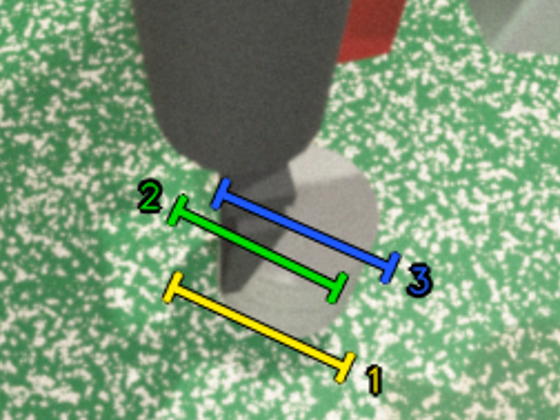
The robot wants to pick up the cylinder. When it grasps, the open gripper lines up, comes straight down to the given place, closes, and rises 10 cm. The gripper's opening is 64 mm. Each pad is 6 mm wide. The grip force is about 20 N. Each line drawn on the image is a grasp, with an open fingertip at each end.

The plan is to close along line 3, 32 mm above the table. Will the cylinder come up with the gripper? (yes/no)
yes
